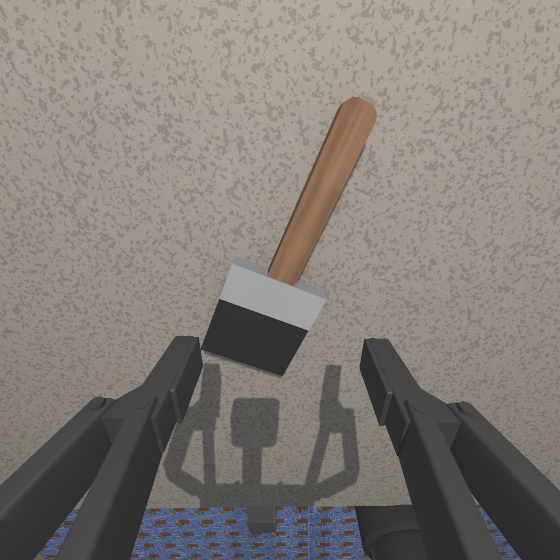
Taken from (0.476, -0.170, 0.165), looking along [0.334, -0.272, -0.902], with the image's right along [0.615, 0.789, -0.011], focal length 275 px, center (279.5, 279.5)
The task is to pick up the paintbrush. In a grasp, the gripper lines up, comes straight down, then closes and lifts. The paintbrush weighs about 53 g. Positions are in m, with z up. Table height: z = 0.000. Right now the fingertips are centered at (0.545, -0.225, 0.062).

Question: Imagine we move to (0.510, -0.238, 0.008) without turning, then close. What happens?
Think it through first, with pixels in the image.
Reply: Open fingertips: (168, 268) and (290, 270)
Their height above the table: 0.008 m
Way in: a finger hits the paintbrush at (291, 286).
Answer: A finger hits the paintbrush on the way in.

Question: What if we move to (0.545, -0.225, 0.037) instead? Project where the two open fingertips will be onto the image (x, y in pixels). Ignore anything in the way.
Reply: (213, 321) and (349, 323)

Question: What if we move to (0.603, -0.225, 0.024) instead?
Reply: (278, 368) and (391, 370)

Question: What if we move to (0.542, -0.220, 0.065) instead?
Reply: (203, 347) and (369, 349)

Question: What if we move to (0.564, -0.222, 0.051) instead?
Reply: (236, 358) and (380, 360)

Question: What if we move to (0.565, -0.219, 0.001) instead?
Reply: (251, 308) and (361, 309)

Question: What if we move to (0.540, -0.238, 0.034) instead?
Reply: (191, 325) and (324, 326)

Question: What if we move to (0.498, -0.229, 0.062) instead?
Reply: (115, 286) and (294, 288)
